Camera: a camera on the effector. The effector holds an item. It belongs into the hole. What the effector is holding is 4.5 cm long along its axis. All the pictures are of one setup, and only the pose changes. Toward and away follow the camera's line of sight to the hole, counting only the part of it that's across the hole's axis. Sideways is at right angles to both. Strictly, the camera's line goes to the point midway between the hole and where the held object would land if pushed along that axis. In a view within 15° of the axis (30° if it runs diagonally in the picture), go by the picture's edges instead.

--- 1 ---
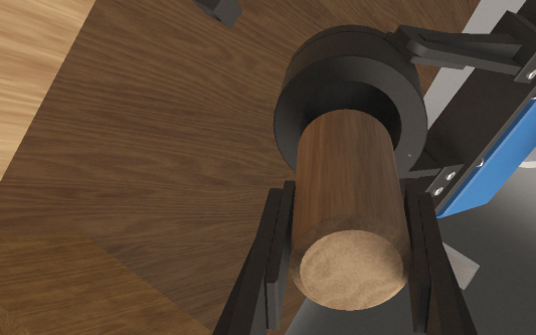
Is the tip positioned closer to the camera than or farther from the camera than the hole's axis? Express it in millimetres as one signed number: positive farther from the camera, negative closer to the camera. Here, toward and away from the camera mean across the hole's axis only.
2
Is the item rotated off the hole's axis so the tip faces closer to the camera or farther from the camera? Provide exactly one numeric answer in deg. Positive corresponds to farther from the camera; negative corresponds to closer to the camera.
-2
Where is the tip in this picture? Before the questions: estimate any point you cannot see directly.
(345, 147)
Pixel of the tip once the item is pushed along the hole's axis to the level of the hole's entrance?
(345, 136)
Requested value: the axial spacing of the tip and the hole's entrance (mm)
6

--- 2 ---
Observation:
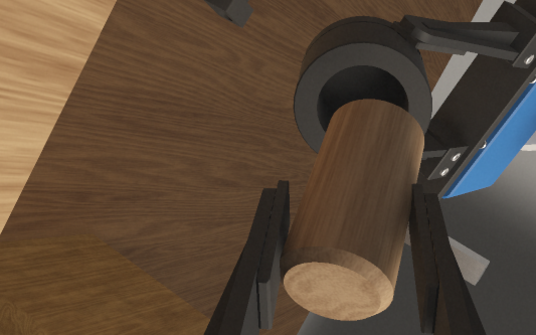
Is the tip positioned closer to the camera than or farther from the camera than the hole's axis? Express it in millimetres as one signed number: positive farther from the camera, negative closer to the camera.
-6
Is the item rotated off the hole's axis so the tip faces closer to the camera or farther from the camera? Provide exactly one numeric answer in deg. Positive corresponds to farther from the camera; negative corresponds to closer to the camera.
-17
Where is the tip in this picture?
(377, 131)
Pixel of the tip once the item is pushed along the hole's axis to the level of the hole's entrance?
(375, 89)
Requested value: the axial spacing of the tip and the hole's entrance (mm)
26

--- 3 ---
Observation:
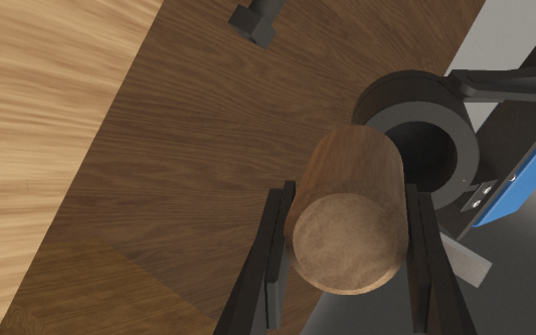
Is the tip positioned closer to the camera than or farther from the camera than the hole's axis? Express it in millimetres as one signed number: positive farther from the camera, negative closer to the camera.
-16
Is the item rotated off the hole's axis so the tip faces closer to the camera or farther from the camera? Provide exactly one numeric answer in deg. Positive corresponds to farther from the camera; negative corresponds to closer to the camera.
12
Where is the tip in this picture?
(356, 167)
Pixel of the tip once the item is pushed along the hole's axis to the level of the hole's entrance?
(357, 116)
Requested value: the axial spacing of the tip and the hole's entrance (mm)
31

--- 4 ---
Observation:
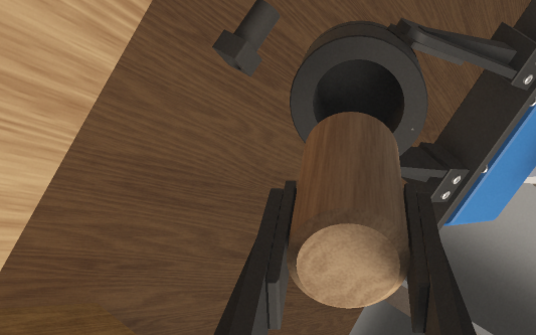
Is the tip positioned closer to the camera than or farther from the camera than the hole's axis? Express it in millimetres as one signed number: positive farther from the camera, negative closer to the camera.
4
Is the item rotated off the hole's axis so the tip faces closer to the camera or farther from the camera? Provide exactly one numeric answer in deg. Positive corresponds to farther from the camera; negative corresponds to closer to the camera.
-7
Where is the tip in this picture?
(351, 151)
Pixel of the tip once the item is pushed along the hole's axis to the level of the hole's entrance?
(354, 119)
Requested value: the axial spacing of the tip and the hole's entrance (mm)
26

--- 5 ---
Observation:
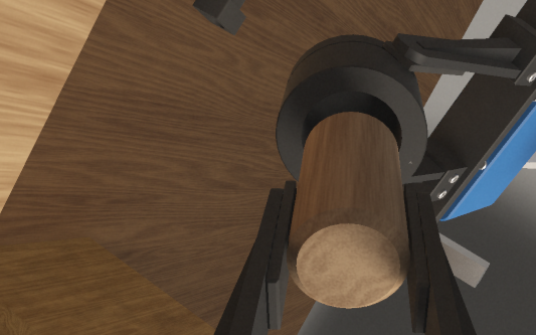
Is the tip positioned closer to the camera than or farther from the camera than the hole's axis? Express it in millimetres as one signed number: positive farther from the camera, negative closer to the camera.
0
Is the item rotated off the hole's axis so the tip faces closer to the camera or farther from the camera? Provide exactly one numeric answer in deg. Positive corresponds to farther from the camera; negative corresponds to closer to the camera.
0
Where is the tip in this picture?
(351, 151)
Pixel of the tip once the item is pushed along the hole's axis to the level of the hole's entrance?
(351, 138)
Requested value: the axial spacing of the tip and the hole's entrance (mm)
7

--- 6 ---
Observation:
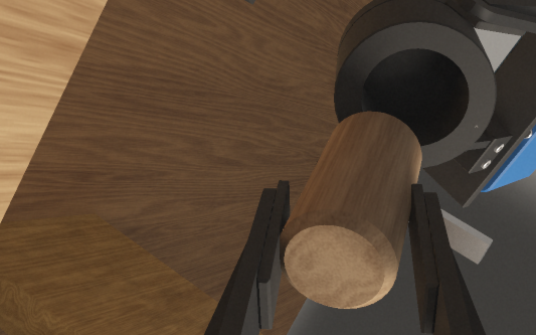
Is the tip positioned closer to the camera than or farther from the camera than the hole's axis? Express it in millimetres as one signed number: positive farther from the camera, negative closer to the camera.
11
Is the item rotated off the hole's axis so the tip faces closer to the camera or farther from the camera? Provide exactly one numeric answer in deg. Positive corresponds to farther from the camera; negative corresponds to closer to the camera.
2
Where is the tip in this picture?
(375, 150)
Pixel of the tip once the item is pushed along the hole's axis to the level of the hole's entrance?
(375, 143)
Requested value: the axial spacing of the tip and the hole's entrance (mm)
3

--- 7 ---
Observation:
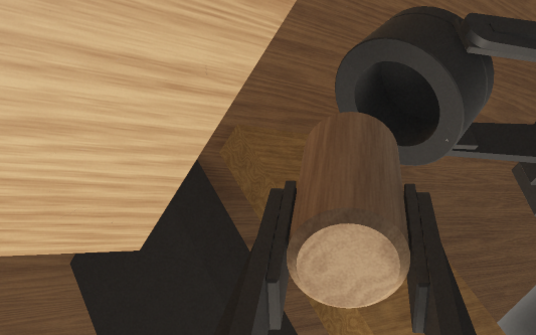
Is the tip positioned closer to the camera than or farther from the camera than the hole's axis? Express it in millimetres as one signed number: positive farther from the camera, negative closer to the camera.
0
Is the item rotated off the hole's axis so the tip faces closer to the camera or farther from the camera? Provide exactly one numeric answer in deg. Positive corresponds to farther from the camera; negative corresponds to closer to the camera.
22
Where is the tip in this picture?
(351, 151)
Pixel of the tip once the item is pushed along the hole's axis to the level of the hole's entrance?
(395, 106)
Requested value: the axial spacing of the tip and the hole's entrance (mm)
25

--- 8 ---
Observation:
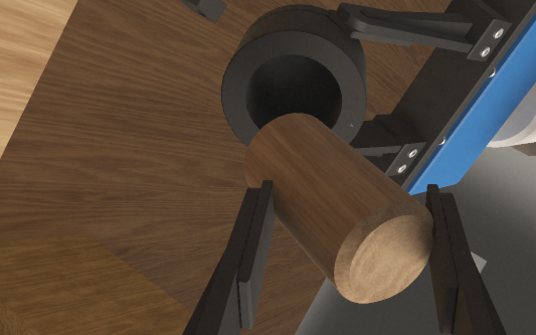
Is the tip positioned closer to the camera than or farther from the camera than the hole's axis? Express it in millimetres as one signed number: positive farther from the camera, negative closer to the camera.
5
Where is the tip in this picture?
(285, 153)
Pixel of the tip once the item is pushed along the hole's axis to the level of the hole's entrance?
(293, 117)
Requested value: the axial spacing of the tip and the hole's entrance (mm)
21
